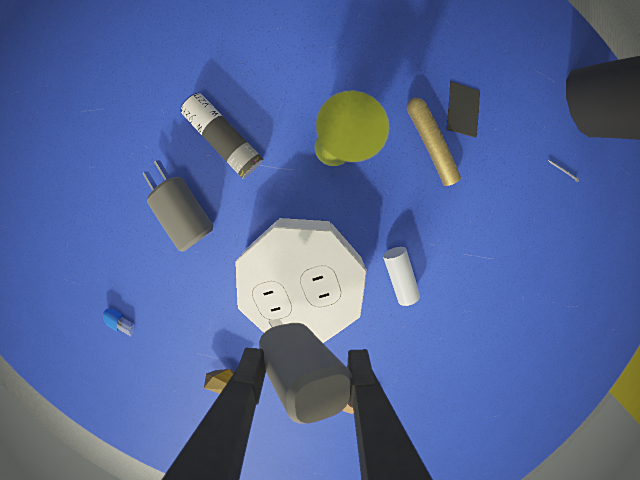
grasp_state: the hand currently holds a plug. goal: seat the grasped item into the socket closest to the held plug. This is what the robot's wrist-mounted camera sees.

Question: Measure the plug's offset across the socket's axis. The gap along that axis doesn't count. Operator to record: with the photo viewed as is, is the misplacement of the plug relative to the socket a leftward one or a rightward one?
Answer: Rightward
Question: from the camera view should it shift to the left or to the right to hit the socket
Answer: to the left
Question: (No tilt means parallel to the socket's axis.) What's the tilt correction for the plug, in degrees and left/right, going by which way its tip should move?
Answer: 22° right
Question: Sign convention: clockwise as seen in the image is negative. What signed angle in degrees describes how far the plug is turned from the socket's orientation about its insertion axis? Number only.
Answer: -19
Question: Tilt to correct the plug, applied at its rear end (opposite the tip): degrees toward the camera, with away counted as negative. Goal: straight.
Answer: -14°
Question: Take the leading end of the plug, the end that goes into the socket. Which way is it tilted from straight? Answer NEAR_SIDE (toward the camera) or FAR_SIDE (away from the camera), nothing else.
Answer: FAR_SIDE
